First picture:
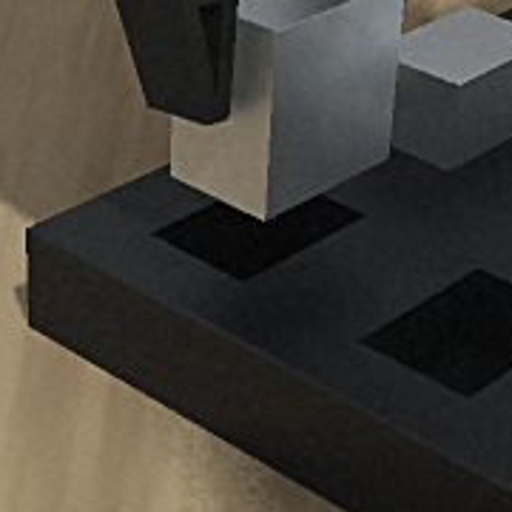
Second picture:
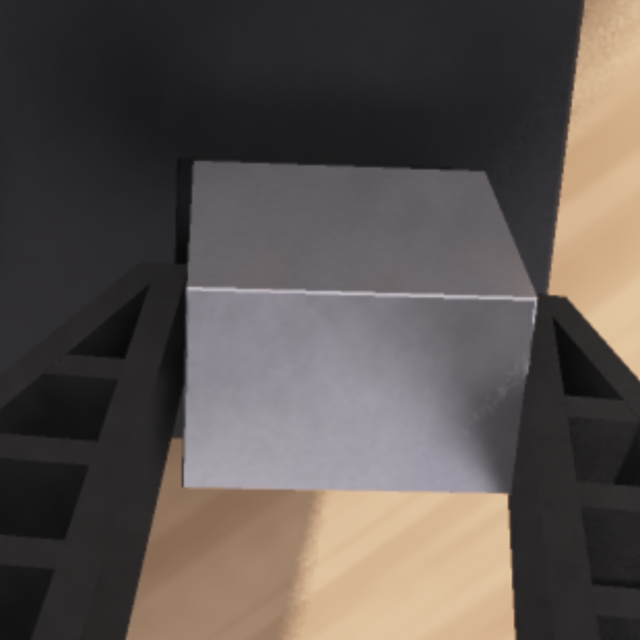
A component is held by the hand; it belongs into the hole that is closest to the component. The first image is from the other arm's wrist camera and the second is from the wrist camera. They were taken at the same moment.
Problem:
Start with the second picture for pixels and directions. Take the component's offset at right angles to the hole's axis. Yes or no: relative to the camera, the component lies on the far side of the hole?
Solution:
No

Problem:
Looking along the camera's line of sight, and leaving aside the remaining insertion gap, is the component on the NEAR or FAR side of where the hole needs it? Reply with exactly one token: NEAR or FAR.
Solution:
NEAR

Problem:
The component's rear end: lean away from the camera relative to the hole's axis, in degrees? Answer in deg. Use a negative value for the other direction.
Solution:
0

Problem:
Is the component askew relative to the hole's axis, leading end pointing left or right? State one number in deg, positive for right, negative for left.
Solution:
0

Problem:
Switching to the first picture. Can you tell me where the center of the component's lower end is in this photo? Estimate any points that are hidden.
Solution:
(281, 167)

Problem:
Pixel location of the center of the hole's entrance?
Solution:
(259, 224)

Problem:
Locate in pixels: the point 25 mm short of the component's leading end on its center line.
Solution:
(290, 13)

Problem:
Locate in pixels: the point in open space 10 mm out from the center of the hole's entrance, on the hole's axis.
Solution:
(262, 168)

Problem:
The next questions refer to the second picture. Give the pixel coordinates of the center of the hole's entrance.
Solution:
(311, 247)

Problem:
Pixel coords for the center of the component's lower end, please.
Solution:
(334, 253)

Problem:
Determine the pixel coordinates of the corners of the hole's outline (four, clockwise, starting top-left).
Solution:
(177, 157), (453, 167), (437, 332), (173, 324)

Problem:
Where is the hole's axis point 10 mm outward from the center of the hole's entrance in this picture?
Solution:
(315, 286)

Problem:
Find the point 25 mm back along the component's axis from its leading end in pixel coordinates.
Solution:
(352, 371)

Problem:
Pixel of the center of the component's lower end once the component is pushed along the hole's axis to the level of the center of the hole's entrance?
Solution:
(327, 206)

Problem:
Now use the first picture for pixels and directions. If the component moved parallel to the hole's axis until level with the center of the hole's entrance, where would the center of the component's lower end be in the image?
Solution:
(276, 239)

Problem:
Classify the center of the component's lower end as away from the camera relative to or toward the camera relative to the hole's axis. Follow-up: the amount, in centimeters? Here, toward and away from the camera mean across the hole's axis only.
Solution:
toward, 0.42 cm
